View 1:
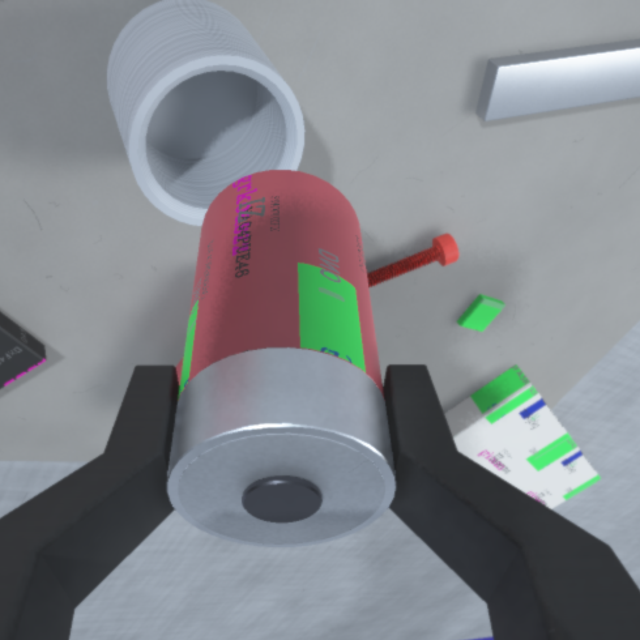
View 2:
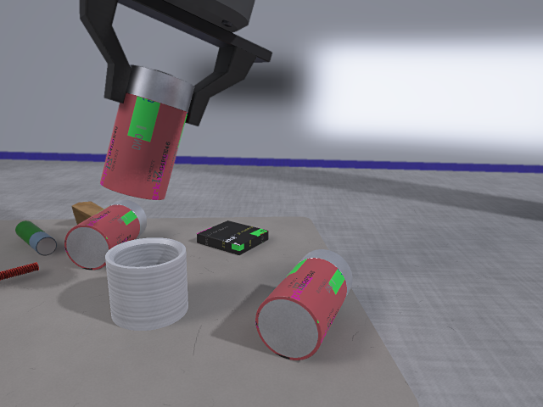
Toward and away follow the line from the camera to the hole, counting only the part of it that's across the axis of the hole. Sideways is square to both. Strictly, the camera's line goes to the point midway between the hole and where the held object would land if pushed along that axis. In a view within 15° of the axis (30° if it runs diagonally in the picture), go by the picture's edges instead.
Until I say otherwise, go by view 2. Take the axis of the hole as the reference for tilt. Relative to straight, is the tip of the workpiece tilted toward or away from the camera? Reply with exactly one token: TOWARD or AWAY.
TOWARD

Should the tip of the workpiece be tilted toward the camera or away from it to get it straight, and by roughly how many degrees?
Away from the camera, 4°

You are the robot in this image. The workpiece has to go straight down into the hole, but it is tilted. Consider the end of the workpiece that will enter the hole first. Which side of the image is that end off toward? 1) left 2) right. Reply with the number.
1

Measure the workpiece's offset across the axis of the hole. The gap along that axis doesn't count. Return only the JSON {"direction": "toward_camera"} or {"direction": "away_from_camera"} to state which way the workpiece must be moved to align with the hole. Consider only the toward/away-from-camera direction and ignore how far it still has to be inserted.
{"direction": "toward_camera"}

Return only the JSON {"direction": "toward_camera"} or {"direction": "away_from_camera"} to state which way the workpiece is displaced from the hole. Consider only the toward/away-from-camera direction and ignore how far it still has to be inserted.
{"direction": "away_from_camera"}

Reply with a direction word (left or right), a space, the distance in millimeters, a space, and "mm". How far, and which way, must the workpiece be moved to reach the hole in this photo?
right 4.5 mm

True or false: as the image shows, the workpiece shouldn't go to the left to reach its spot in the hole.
True

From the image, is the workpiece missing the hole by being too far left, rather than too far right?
Yes
